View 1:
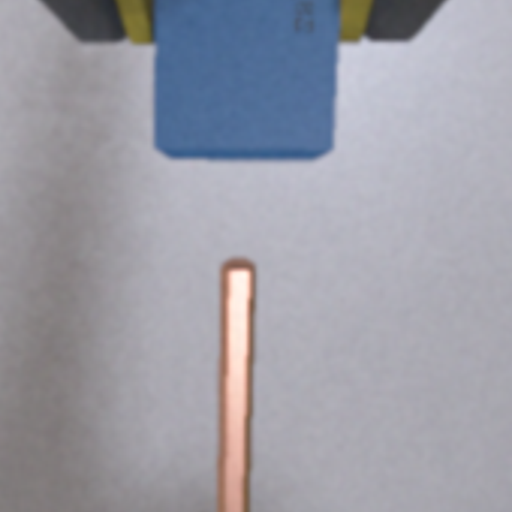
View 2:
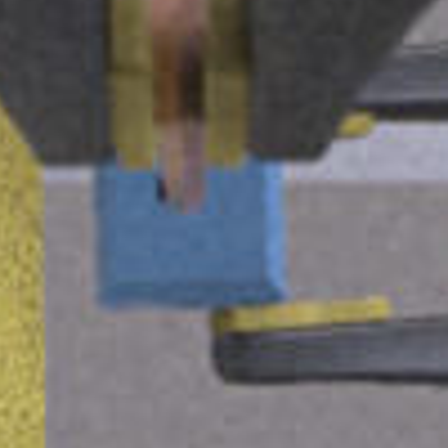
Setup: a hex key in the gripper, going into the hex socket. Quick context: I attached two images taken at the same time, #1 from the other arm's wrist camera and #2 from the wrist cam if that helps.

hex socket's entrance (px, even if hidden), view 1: [217, 134]
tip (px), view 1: [238, 263]
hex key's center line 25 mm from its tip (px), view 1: [233, 477]
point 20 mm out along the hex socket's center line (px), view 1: [214, 323]
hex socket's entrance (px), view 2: [177, 186]
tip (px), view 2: [185, 194]
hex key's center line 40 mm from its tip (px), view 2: [180, 114]
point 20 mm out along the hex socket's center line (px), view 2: [174, 154]
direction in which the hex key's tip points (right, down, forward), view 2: [-0.01, 0.15, 0.99]
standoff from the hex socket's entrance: 13.0 mm
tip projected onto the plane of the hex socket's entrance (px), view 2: [187, 211]
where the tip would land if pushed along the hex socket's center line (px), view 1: [241, 136]
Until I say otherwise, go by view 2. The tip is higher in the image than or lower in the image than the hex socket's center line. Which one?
lower
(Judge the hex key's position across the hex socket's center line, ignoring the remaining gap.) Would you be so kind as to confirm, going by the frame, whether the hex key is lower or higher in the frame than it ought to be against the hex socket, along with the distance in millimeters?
Lower, 2.2 mm
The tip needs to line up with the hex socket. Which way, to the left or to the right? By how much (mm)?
left, 0.8 mm
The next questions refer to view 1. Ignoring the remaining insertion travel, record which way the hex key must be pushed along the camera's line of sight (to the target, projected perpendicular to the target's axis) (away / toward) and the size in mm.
Away, 0.7 mm
